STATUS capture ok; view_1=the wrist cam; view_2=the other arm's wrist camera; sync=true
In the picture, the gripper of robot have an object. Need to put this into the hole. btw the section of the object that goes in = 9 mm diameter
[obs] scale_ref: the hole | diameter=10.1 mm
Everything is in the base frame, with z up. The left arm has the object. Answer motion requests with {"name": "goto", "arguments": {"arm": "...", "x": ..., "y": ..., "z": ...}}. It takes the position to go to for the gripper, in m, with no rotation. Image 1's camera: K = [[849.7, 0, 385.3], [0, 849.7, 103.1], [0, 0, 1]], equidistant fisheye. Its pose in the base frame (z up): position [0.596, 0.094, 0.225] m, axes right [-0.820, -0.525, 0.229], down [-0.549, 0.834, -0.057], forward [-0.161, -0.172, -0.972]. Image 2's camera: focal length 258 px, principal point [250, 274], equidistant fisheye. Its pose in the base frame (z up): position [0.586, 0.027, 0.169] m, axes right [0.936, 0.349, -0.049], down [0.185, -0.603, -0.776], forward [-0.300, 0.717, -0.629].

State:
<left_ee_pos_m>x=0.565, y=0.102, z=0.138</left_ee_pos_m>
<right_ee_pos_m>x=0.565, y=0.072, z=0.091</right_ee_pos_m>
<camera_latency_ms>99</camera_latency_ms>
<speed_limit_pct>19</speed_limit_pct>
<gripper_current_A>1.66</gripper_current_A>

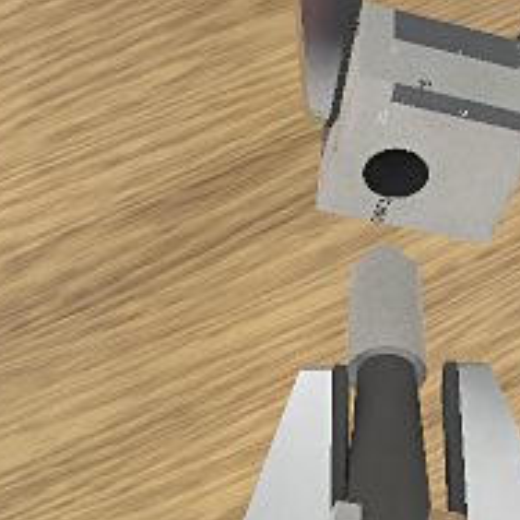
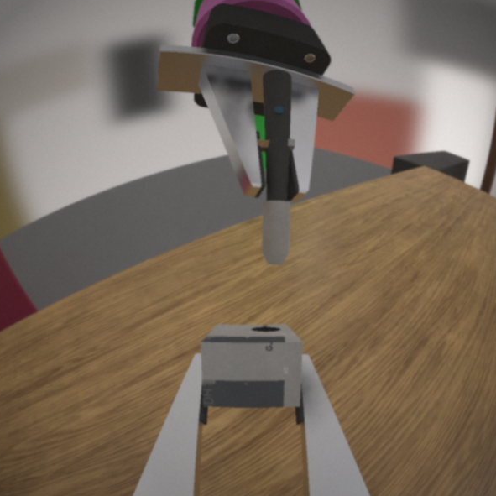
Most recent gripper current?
1.66 A
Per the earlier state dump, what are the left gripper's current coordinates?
x=0.565, y=0.102, z=0.138
